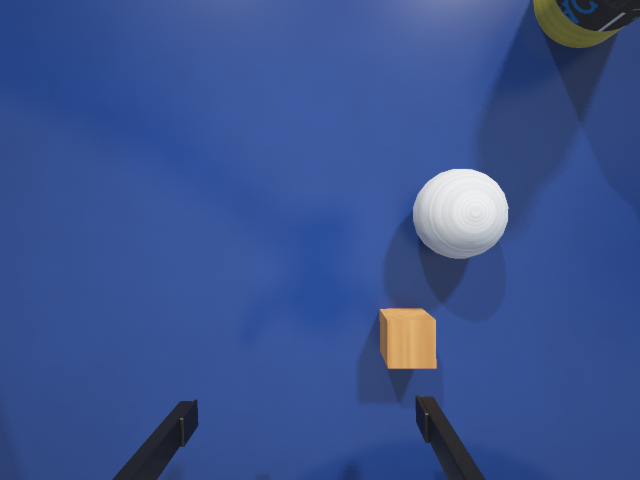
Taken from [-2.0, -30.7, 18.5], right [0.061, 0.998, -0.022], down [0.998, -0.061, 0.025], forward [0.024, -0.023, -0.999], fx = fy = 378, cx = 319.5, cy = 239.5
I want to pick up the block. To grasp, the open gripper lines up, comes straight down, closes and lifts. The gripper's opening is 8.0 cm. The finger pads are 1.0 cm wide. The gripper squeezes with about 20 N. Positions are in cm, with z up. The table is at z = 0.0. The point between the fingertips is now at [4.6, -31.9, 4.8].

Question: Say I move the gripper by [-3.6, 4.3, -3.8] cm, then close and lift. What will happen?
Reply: The fingers miss it, and close on air.

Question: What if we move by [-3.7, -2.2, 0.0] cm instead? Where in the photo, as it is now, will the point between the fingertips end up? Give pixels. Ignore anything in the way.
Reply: [239, 313]

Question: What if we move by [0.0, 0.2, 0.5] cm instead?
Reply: [310, 418]
